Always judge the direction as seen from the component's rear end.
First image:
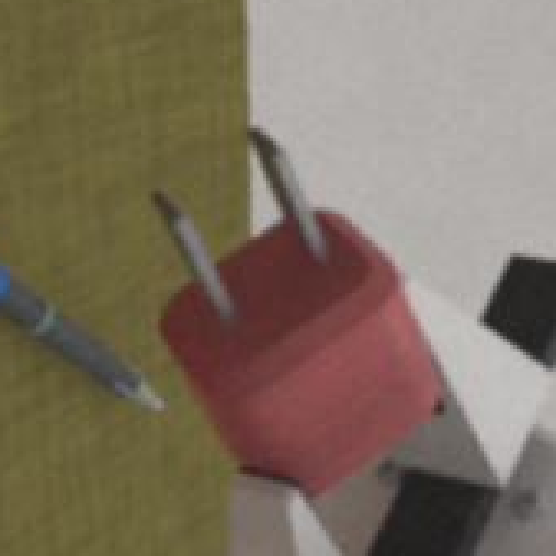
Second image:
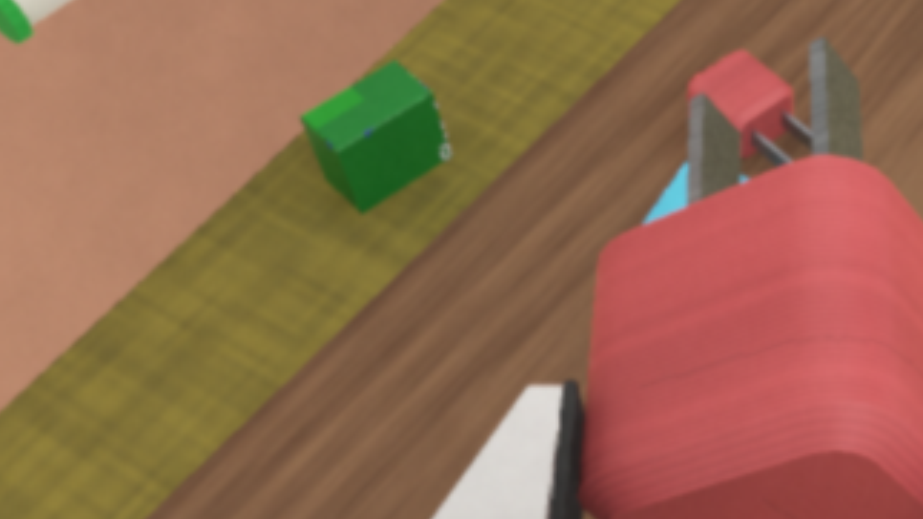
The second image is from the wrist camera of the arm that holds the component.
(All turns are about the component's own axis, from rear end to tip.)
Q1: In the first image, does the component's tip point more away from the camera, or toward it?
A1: Toward

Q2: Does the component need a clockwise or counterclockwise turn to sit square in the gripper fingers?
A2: Clockwise

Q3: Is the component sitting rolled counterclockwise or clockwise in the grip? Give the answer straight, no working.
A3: Counterclockwise
